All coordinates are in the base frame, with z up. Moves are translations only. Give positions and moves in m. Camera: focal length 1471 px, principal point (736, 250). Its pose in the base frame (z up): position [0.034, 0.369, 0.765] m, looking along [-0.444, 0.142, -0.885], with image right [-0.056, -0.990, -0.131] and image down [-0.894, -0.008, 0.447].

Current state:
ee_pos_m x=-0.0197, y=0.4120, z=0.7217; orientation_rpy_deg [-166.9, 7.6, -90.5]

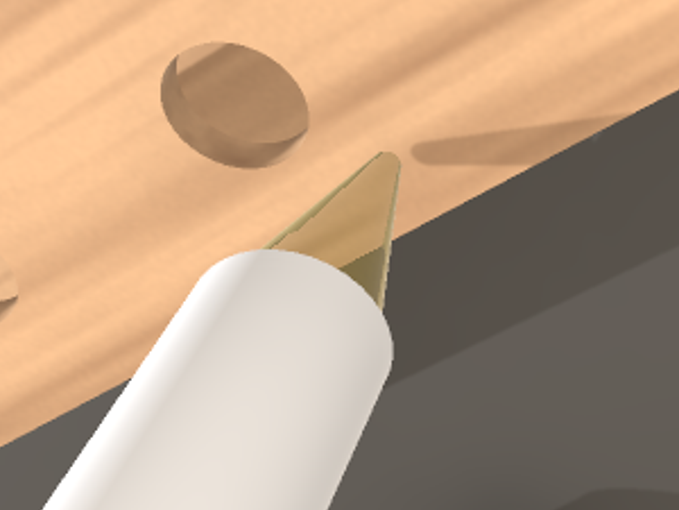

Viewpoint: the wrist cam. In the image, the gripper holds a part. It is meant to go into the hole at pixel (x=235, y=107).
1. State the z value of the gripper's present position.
0.7217
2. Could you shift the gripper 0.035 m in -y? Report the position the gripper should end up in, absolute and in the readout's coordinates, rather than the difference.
x=-0.0197, y=0.3770, z=0.7217
